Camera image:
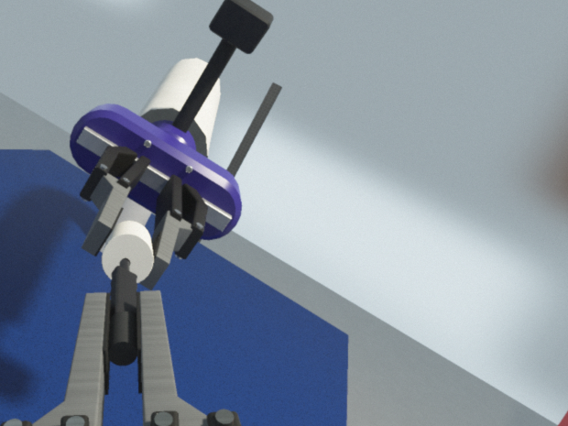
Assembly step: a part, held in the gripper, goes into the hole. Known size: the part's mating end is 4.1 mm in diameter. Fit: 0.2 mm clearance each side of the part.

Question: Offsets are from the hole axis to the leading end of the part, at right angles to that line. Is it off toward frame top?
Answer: Yes

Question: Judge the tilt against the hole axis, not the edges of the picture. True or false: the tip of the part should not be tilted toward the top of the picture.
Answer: True

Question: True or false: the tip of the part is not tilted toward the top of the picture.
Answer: False

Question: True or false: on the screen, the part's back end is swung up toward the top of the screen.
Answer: False
